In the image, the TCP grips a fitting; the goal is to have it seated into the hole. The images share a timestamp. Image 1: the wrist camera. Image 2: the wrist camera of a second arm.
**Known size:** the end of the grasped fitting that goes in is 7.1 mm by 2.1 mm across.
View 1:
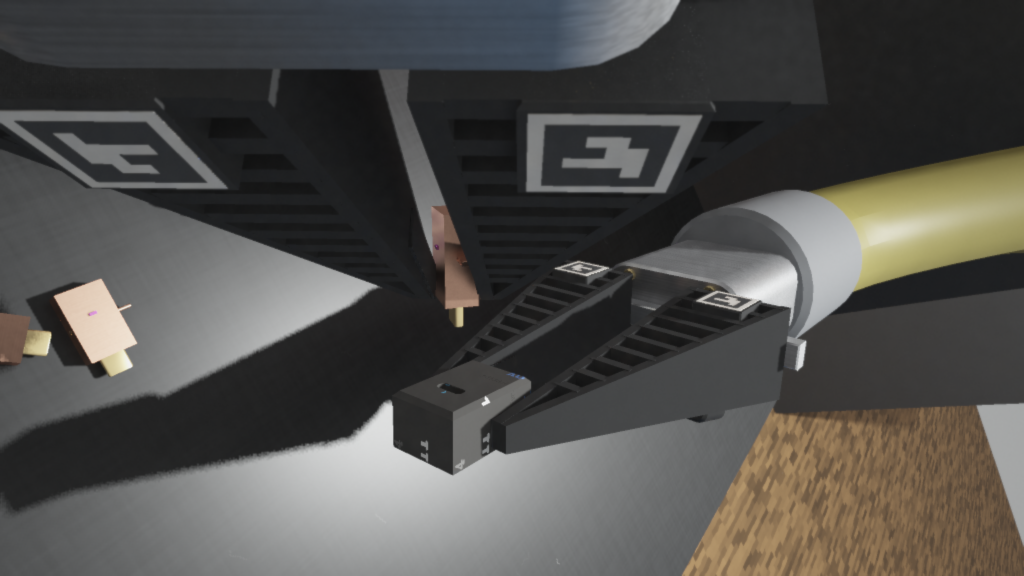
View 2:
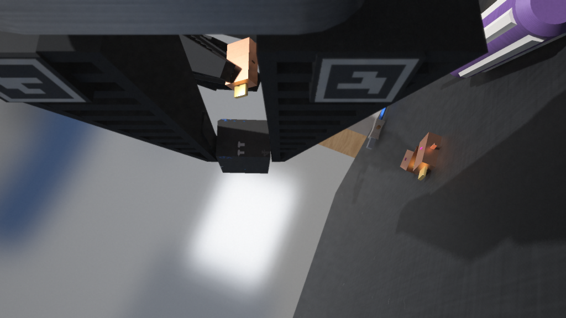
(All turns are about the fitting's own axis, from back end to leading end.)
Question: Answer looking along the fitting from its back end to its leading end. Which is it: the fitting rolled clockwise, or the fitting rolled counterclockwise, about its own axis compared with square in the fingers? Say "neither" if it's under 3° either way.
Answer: Counterclockwise
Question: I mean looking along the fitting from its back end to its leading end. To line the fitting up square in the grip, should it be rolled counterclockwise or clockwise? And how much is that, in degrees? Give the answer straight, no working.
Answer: 20° clockwise
